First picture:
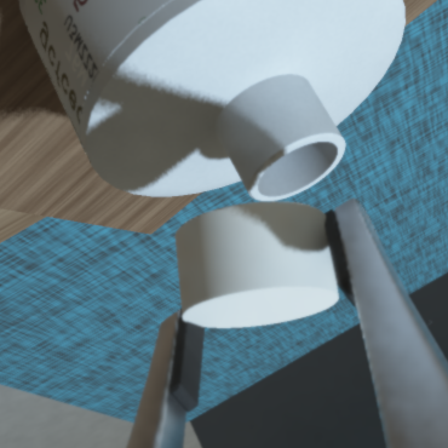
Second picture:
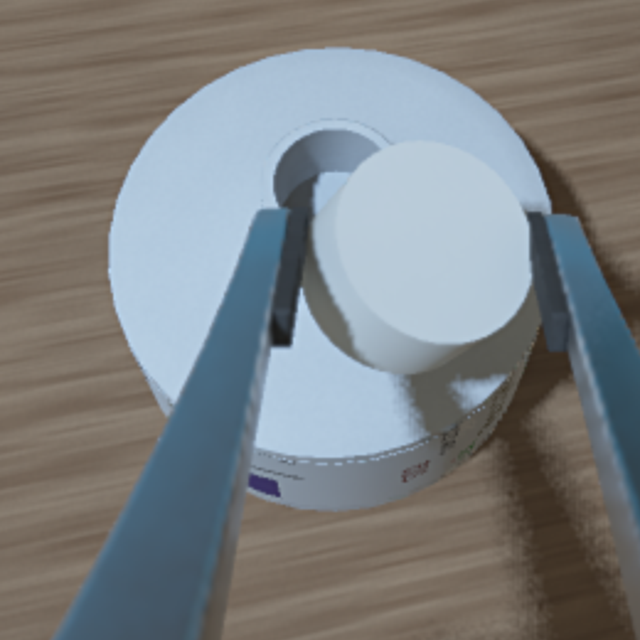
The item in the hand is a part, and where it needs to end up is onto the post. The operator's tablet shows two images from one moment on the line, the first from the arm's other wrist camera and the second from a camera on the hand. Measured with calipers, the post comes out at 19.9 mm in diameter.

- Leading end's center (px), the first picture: (251, 227)
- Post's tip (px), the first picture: (298, 169)
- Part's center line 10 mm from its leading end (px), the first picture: (258, 288)
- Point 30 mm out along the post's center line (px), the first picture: (379, 310)
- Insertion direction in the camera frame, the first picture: [-0.46, -0.80, 0.39]
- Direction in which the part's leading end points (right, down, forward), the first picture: [-0.14, -0.93, 0.34]
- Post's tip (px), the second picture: (333, 181)
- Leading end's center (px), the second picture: (394, 276)
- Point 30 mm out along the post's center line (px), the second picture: (328, 67)
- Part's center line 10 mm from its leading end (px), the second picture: (426, 248)
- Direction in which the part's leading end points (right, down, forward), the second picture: [-0.43, 0.42, 0.80]
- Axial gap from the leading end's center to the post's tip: 12.4 mm
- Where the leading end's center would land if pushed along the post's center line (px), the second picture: (392, 312)
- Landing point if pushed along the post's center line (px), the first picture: (218, 166)

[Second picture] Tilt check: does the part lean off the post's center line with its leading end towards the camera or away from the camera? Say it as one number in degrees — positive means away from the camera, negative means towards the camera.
2

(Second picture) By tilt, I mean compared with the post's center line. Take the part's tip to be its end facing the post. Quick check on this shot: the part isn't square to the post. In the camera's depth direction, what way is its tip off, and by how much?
Away from the camera, 2°

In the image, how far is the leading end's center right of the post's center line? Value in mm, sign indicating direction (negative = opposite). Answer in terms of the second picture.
7.8

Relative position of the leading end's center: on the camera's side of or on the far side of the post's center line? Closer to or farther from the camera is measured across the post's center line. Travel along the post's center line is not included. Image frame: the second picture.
Camera's side

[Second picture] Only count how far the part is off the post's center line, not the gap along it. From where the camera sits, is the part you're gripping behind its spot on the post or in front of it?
In front

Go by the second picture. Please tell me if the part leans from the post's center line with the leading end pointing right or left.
Left

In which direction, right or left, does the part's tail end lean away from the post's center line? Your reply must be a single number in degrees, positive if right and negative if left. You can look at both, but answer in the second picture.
20

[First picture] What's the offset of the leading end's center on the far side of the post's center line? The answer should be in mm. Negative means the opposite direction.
-16.6

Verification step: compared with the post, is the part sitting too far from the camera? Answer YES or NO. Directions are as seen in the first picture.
NO
